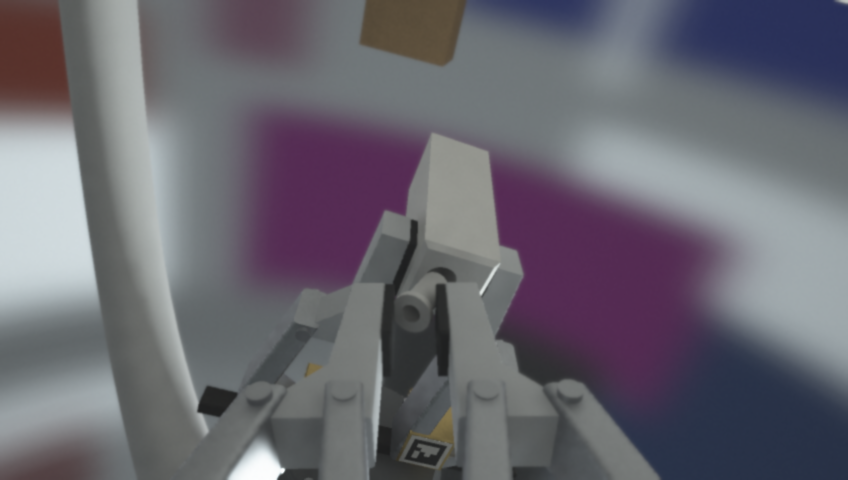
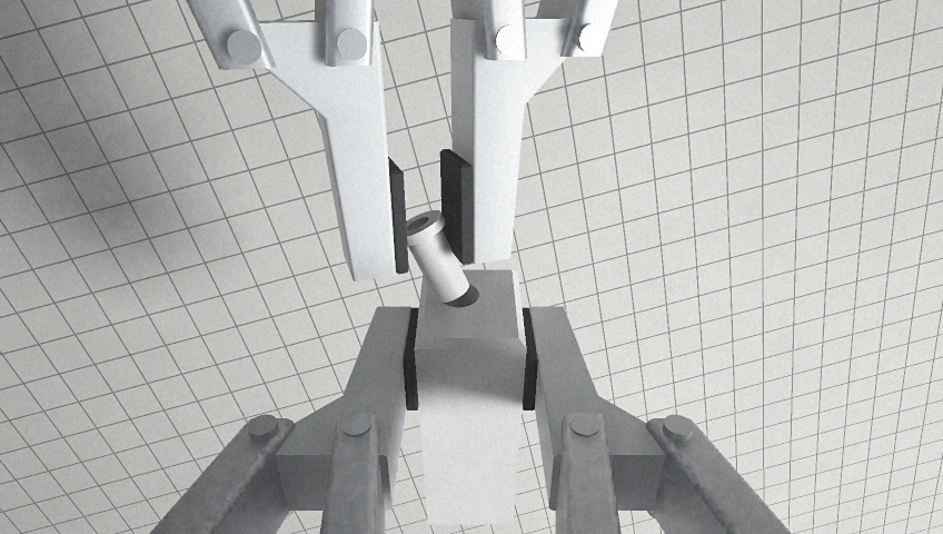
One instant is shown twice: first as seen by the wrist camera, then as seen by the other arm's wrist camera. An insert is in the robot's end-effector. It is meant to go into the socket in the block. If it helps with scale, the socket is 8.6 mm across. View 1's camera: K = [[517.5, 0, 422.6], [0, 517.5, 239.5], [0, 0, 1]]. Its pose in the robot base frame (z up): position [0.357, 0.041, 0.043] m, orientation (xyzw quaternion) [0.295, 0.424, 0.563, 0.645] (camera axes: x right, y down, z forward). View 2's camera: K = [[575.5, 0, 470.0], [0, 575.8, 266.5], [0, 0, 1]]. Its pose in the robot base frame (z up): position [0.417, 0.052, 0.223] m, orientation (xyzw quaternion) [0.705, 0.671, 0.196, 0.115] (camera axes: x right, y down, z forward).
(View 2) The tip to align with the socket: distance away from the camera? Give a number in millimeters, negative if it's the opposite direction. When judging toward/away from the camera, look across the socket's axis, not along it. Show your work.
View 2: tip at [452, 291], socket at [458, 294]
View 1: tip at [434, 285], socket at [440, 279]
Let g be the gap along the axis, d the offset away from view 2's camera, and s the offset to the right in view 2
s ≈ -1.3 mm
In view 2 it looks 0.6 mm out along the axis: 0.79 g + 0.62 d = 0.6
In view 1 it looks 1.6 mm out along the axis: 0.68 g - 0.7 d + 0.22 s = 1.6
Solving: g = 1.6 mm, d = -1.1 mm
Answer: +1.1
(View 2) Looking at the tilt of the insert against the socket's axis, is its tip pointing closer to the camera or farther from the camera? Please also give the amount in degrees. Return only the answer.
closer, 10°
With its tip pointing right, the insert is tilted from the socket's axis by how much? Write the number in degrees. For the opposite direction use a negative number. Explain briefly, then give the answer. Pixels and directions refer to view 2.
Tip at [452, 291]
10 mm back along its center line: [432, 251]
If it were straight, that would be at [451, 251]
The difference has a component of 19.8 px left
At about 5.04 px/mm, that's 19.8 / 5.04 = 3.9 mm
Its rear end leans asin(3.9 / 10) = 23° that way, so its tip points right
Answer: +23
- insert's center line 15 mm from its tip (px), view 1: [413, 310]
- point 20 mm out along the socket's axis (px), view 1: [439, 335]
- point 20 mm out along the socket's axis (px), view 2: [457, 211]
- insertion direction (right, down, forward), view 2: [0.00, 0.81, 0.58]
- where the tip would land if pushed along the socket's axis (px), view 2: [452, 297]
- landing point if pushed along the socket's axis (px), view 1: [434, 280]
